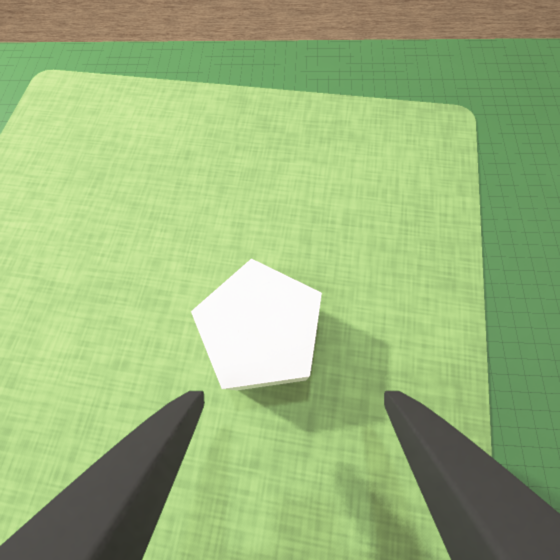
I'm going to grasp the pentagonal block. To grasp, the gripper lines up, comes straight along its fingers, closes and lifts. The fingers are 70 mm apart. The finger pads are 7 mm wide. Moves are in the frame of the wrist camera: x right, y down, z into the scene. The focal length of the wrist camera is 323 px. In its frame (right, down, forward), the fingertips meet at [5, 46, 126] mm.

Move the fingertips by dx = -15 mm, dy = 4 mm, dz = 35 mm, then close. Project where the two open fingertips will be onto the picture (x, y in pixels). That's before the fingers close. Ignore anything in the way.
[191, 380] and [331, 380]

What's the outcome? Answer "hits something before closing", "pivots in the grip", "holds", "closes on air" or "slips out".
holds

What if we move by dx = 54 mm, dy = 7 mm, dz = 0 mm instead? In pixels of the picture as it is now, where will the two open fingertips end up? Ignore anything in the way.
[341, 414] and [524, 415]

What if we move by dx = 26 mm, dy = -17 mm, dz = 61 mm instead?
[273, 330] and [395, 329]

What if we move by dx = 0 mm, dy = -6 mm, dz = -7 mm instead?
[199, 388] and [390, 388]

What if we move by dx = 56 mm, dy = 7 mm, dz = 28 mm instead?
[335, 390] and [484, 390]

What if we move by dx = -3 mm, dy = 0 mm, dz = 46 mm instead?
[219, 366] and [350, 365]

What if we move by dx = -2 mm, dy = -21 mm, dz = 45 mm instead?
[220, 327] and [352, 326]

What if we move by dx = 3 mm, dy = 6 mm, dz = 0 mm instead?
[212, 412] and [392, 413]

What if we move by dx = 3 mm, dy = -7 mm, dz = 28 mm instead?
[223, 362] and [371, 362]
